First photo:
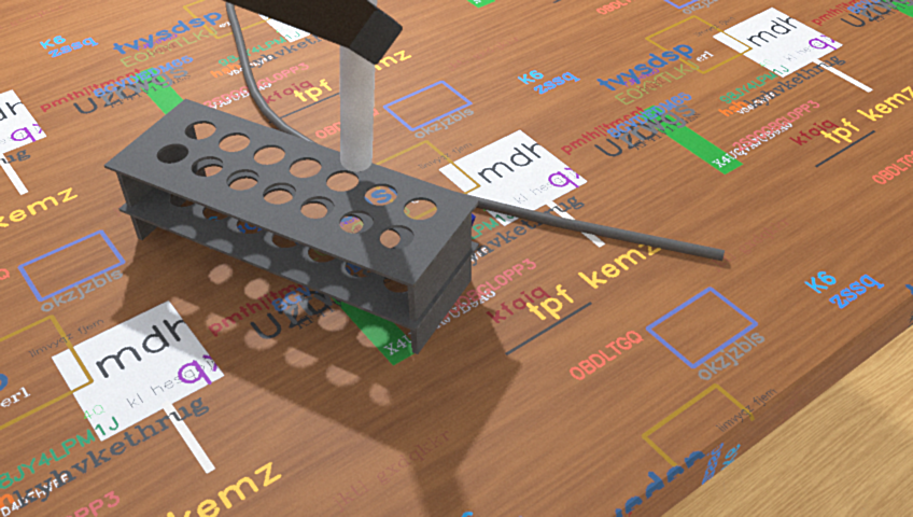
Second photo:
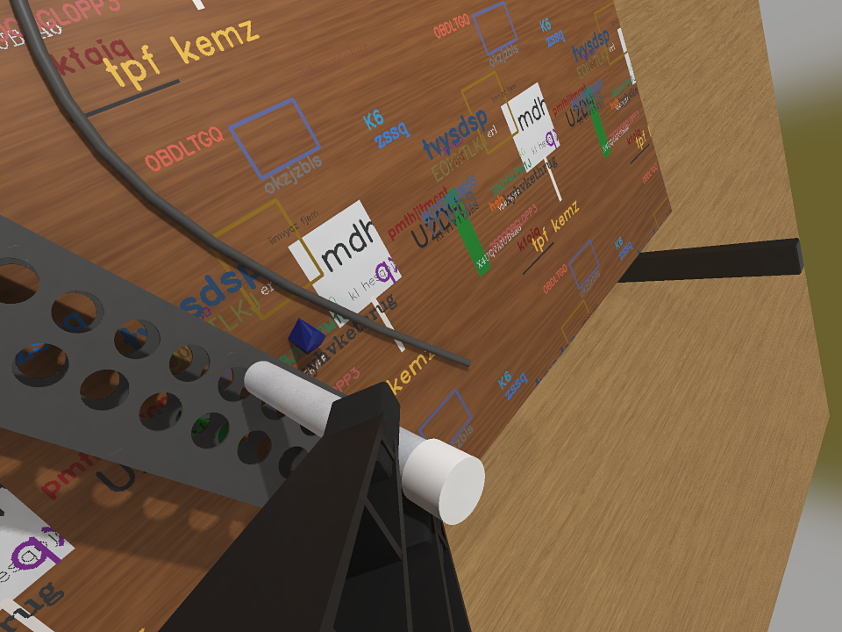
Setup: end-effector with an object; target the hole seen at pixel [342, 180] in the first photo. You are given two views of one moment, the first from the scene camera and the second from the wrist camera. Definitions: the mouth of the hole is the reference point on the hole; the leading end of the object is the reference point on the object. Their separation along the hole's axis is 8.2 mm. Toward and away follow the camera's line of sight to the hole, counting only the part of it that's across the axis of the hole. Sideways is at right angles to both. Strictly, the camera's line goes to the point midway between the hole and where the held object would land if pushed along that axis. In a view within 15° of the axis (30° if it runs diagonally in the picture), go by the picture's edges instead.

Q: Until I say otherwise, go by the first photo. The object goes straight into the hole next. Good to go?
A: No. Tilt the object's tail end 4° left and 9° away from the camera, pivoting on its tip. Move the object 7 mm left and 2 mm towards the camera. Then push it straight in.
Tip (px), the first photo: [356, 161]
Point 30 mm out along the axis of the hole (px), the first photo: [336, 126]
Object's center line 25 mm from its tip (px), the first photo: [356, 121]
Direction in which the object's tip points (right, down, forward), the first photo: [-0.09, 0.59, 0.80]
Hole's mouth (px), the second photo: [236, 384]
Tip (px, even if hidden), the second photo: [259, 377]
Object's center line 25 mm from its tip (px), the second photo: [290, 394]
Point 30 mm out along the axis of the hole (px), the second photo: [263, 394]
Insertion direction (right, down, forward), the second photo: [-0.63, -0.01, 0.78]
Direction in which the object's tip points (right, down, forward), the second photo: [-0.69, -0.16, 0.70]
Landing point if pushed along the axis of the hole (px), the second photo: [252, 375]
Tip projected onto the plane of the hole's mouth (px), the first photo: [357, 175]
